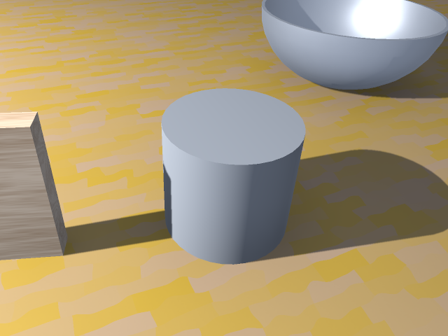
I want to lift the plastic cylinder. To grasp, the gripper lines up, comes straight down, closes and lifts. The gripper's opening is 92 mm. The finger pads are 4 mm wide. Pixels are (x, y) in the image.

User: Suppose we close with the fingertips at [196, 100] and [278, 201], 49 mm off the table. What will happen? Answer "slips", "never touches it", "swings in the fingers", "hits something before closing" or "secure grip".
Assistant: secure grip
